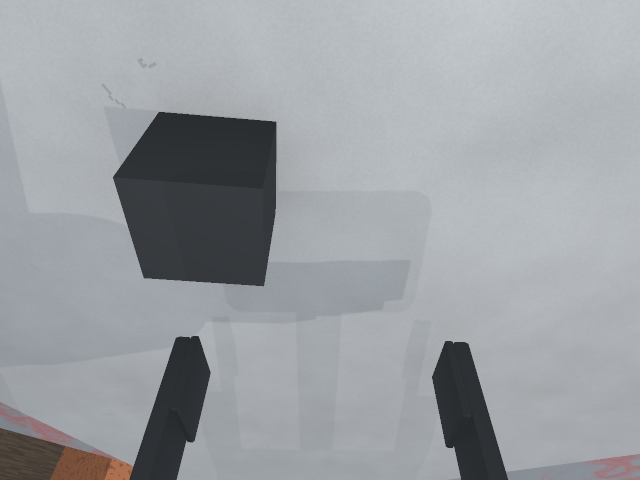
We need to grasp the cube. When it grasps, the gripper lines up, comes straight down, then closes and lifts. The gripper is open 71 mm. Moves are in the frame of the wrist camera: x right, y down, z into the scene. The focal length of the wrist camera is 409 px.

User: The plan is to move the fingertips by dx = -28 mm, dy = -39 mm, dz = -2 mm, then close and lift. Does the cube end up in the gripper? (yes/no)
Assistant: yes

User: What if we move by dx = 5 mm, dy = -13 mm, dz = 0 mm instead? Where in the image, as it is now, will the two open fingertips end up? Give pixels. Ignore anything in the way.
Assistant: (222, 311) and (455, 316)

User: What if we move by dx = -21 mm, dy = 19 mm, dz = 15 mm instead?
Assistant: (157, 398) and (364, 402)

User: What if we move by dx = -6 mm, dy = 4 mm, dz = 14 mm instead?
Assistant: (197, 355) and (406, 359)
